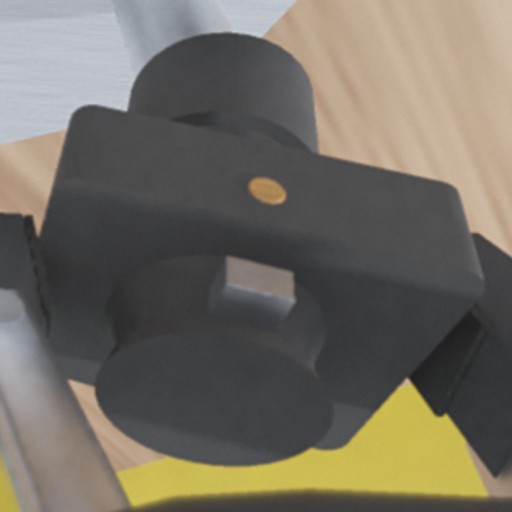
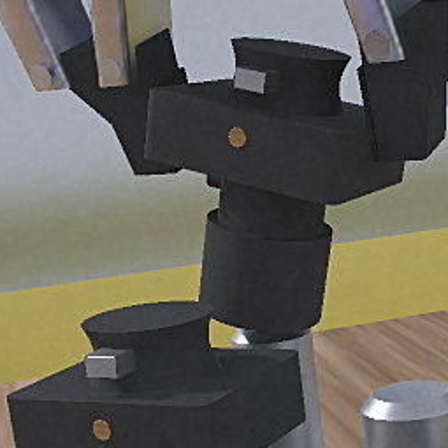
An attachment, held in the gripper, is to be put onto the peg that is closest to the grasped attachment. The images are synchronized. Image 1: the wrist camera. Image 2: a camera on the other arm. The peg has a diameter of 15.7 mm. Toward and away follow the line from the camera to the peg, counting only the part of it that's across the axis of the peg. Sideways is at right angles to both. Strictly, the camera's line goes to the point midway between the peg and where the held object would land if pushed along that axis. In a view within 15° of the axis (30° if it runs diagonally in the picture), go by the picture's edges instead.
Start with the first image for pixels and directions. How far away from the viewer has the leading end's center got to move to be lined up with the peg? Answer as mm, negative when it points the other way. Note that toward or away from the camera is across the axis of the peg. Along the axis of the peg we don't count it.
1.7
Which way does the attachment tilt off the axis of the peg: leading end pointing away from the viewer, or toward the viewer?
Away
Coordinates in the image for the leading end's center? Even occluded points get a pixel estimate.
[217, 105]
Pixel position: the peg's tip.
[202, 105]
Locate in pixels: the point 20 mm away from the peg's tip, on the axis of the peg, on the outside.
[239, 203]
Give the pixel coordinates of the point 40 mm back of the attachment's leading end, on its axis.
[210, 329]
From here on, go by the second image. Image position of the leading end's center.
[259, 311]
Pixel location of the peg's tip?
[270, 323]
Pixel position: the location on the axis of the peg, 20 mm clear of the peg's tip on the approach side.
[258, 221]
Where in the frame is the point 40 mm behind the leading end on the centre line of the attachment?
[284, 101]
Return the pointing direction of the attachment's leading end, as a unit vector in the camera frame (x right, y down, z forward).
[-0.15, 0.92, 0.36]
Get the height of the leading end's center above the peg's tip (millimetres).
3.1 mm
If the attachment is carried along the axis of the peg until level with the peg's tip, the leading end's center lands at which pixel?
[261, 326]
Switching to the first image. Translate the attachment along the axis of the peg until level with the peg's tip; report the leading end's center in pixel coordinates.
[211, 91]
